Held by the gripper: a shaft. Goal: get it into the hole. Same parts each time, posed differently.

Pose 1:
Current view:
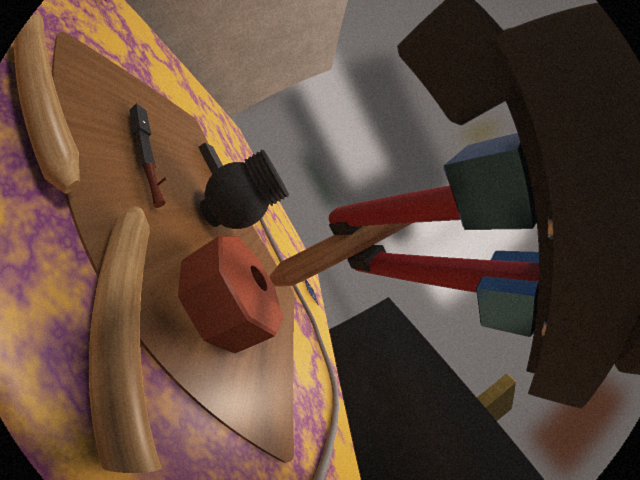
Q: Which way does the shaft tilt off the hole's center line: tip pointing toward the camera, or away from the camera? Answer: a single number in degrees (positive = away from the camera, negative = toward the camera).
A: -3
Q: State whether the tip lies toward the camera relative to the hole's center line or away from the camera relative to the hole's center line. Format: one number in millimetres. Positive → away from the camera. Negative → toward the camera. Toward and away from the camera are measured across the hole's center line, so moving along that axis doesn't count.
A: 2
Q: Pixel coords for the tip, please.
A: (272, 280)
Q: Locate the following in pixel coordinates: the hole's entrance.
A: (259, 277)
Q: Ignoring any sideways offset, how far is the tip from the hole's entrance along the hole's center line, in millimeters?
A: 6 mm

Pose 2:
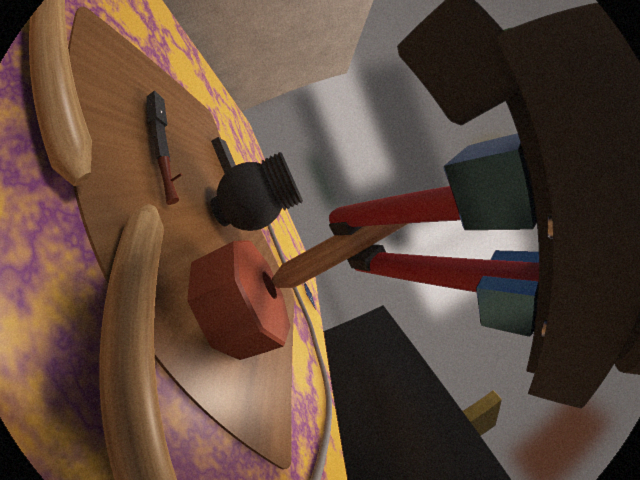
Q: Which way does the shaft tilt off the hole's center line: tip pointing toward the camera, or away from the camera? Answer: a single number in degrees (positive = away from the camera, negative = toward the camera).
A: 1
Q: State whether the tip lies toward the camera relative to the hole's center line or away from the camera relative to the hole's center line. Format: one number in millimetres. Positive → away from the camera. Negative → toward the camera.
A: 7
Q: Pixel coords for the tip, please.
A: (274, 283)
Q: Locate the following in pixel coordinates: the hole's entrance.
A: (269, 284)
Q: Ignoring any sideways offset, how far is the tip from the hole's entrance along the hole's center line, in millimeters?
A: 2 mm

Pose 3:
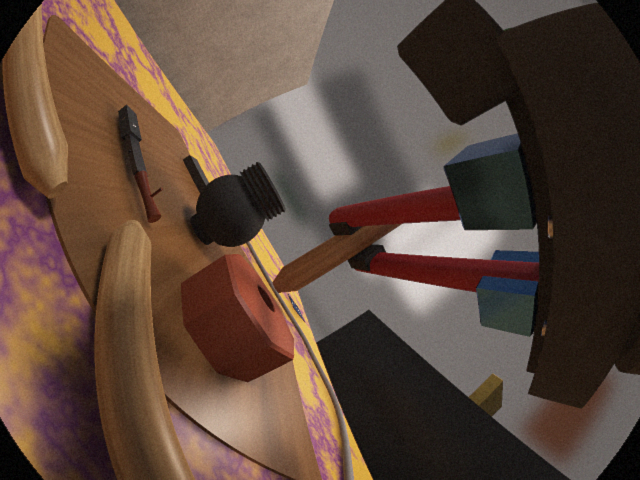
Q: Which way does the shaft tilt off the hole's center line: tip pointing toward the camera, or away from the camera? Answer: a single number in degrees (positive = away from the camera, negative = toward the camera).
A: 0
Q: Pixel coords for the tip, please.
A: (275, 287)
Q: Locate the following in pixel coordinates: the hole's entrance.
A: (266, 298)
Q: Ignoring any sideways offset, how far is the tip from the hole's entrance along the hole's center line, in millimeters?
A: 7 mm

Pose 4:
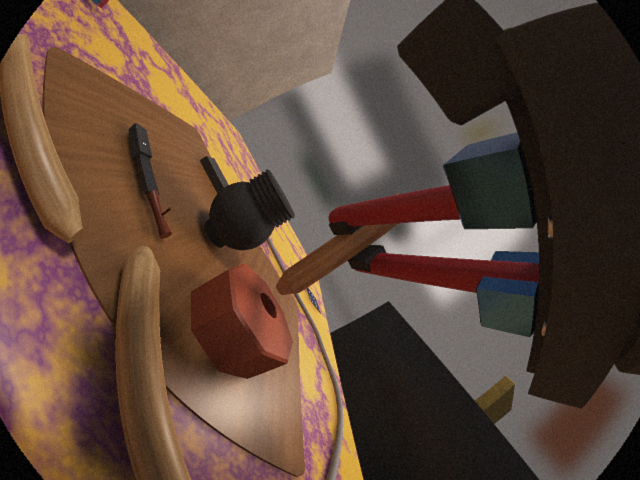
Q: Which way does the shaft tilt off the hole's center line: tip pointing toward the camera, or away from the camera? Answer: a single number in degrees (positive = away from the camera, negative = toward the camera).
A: 0
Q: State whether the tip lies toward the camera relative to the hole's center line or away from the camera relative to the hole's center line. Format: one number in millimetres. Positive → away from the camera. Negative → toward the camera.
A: 3
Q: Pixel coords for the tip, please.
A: (279, 290)
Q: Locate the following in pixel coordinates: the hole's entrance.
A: (269, 304)
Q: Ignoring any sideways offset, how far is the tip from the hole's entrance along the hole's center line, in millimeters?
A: 10 mm

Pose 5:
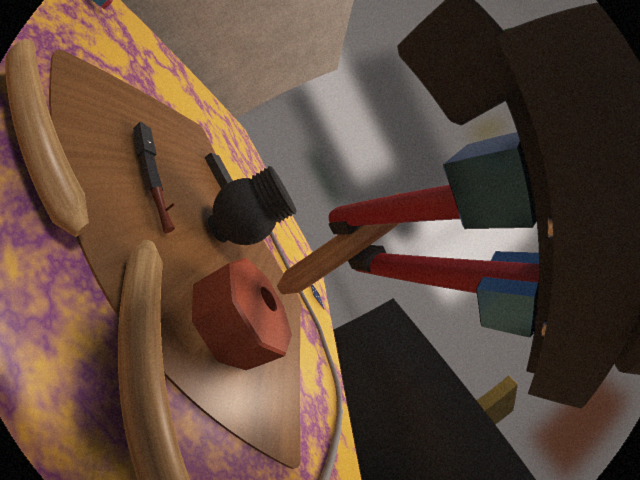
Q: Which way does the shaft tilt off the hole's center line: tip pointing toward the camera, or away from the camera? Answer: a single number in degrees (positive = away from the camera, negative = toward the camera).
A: 2
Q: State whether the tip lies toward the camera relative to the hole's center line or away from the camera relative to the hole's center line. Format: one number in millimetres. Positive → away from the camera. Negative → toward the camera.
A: 4
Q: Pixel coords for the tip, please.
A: (280, 289)
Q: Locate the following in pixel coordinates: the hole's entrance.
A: (268, 298)
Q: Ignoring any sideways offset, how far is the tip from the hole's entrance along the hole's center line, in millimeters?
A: 9 mm

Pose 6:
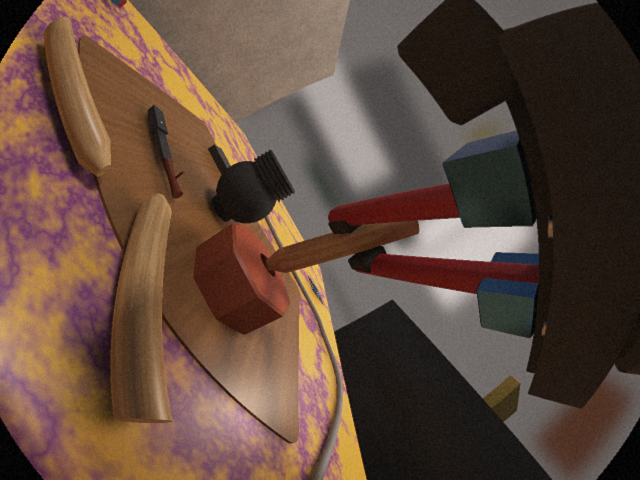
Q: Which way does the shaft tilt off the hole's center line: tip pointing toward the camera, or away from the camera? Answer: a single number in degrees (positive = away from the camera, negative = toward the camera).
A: 6
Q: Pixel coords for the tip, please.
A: (269, 264)
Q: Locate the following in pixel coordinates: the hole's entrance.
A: (268, 264)
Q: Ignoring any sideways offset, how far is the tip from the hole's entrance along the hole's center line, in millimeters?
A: 1 mm

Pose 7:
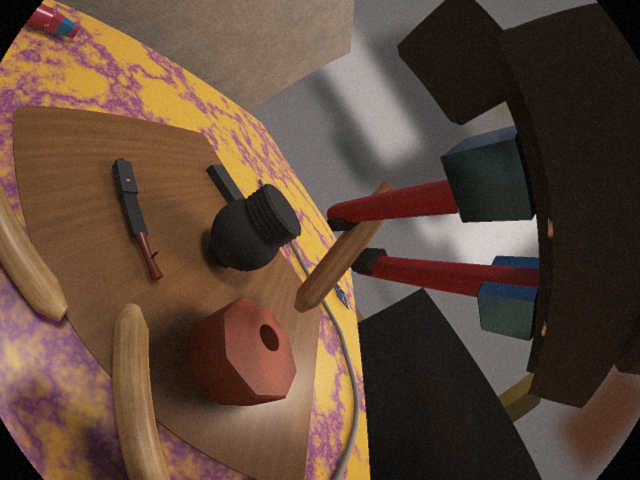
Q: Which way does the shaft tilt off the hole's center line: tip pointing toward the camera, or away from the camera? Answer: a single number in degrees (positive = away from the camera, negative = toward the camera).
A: -4
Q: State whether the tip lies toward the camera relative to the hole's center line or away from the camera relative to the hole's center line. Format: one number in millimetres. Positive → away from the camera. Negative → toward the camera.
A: 15
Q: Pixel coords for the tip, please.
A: (298, 309)
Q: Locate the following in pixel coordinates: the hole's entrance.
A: (270, 337)
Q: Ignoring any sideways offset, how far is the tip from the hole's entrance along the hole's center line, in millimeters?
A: 19 mm

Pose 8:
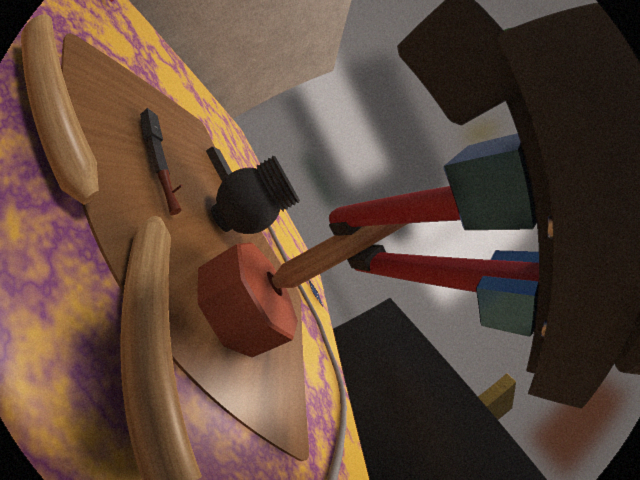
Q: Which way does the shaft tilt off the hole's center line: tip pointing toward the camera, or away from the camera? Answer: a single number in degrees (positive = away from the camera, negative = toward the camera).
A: 0
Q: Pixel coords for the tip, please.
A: (274, 283)
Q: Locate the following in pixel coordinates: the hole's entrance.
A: (274, 283)
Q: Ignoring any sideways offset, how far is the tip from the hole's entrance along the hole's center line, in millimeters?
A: 0 mm
